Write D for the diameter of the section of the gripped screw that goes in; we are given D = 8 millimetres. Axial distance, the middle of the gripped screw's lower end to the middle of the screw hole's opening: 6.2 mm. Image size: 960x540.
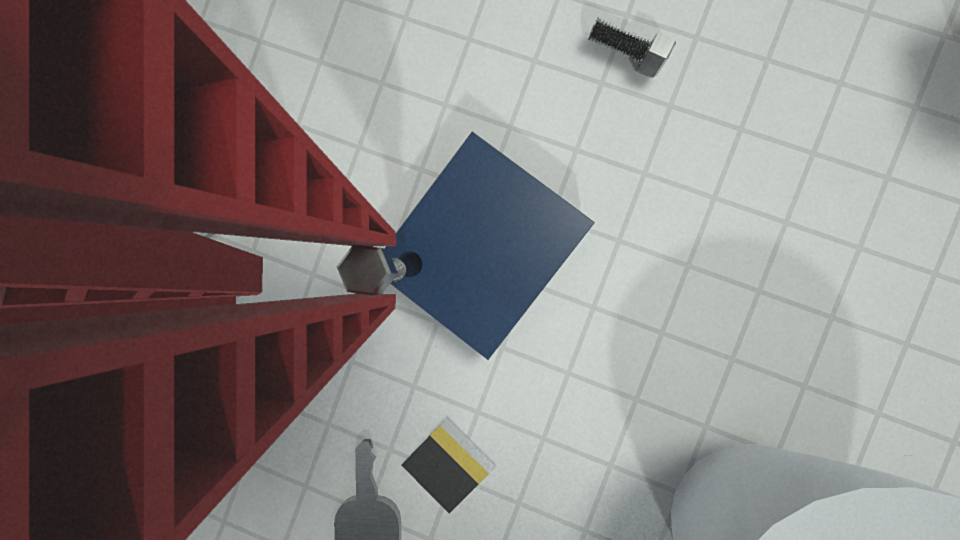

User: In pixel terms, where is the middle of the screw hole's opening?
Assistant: (409, 264)
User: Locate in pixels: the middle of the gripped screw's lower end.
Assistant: (394, 269)
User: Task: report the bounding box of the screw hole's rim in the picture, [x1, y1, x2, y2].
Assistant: [396, 251, 422, 277]
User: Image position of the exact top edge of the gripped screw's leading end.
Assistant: (395, 258)
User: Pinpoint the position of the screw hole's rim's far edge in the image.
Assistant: (396, 263)
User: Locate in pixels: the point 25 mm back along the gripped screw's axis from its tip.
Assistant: (368, 269)
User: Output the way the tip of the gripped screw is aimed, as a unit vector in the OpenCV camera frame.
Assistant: [0.03, 0.00, 1.00]
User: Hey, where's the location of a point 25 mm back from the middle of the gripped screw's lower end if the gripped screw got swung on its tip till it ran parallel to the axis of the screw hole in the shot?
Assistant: (365, 269)
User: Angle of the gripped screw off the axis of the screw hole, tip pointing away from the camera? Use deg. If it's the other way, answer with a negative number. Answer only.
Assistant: 2
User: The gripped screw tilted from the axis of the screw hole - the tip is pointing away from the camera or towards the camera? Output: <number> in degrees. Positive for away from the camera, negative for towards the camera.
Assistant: 2
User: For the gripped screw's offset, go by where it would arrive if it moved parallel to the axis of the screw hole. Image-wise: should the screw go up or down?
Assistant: Up
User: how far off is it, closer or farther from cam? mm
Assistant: farther, 3 mm
